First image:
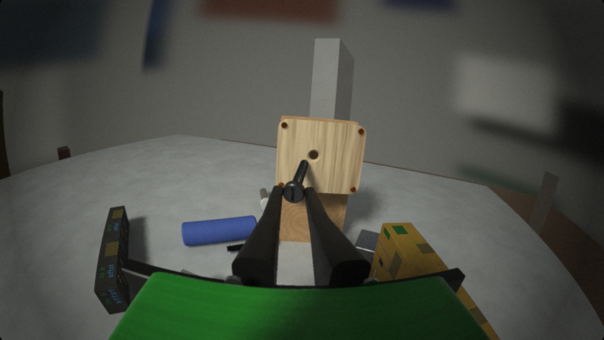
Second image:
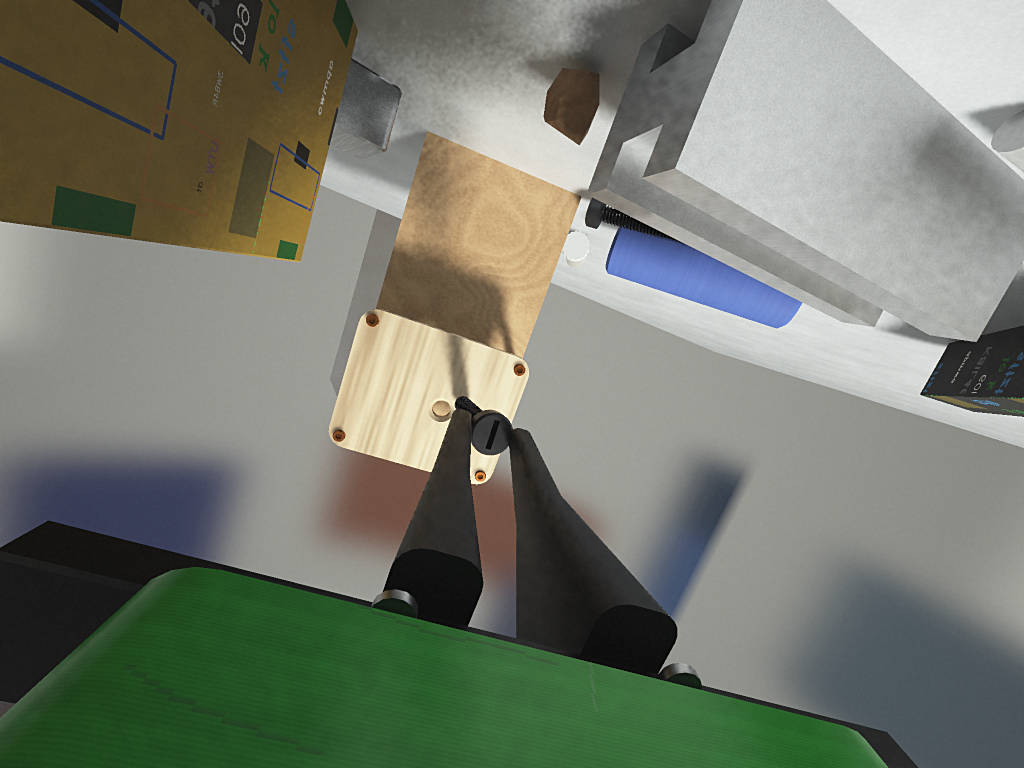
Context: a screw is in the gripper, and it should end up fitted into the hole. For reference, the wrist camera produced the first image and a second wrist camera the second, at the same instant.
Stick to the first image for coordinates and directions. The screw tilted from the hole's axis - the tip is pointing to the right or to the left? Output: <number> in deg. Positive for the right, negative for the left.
9.1
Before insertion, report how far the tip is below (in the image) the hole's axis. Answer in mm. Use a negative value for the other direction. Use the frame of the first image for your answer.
6
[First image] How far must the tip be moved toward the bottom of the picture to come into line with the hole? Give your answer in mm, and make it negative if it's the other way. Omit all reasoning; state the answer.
-6
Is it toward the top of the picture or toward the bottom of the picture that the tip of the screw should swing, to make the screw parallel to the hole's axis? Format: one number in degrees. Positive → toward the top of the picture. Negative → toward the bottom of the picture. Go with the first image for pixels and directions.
-7.2
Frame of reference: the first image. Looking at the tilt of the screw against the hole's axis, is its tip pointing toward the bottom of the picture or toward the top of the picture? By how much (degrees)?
7.2° up
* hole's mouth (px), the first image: (314, 155)
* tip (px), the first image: (304, 163)
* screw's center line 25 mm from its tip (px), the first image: (300, 175)
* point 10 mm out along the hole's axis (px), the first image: (314, 158)
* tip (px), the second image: (462, 404)
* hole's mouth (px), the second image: (441, 410)
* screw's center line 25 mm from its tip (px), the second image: (473, 415)
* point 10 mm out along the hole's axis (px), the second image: (440, 416)
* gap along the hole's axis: 3 mm
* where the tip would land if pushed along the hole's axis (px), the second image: (462, 402)
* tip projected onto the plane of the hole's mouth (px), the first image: (304, 162)
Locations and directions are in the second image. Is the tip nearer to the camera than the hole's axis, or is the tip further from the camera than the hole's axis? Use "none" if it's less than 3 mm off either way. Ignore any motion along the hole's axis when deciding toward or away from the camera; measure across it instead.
nearer
